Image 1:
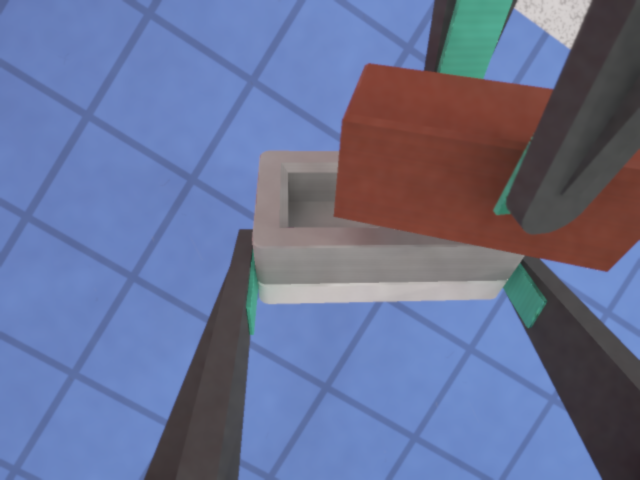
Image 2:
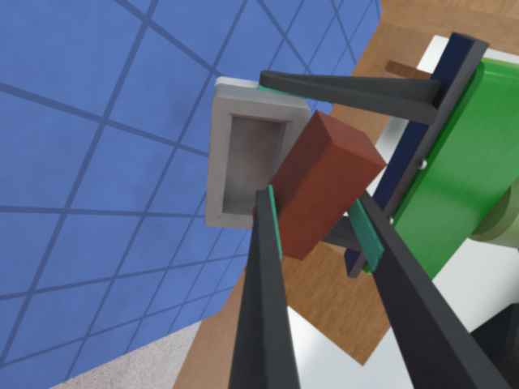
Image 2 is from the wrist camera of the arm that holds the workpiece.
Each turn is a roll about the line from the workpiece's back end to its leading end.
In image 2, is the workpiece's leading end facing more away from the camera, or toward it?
Away

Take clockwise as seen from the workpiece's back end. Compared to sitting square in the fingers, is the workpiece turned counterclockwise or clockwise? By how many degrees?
25° clockwise

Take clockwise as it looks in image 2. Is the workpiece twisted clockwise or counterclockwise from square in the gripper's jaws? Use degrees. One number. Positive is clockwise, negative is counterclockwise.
25

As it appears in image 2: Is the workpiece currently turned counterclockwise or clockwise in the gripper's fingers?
Clockwise
